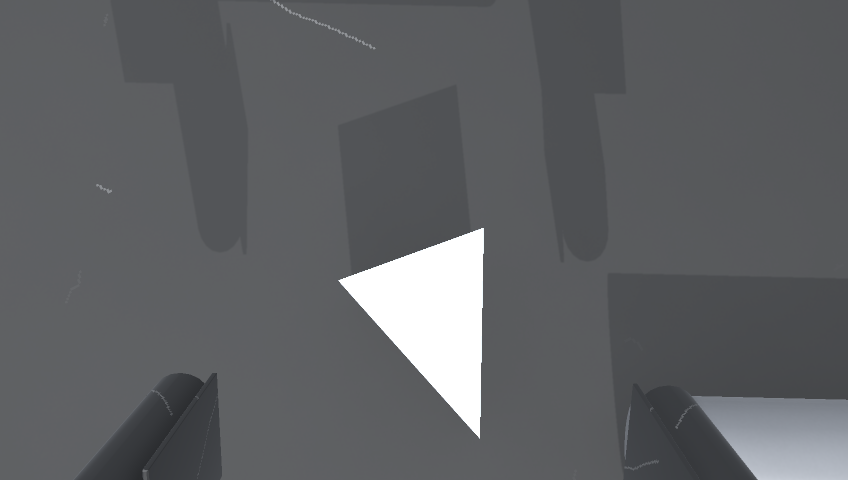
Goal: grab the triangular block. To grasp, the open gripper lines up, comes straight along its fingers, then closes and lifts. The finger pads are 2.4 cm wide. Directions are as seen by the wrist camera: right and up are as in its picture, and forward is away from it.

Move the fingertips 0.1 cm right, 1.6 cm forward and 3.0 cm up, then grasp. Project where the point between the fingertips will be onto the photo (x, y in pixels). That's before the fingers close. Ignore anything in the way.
(426, 281)

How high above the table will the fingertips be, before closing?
3.5 cm

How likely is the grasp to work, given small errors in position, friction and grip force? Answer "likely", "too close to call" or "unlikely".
too close to call
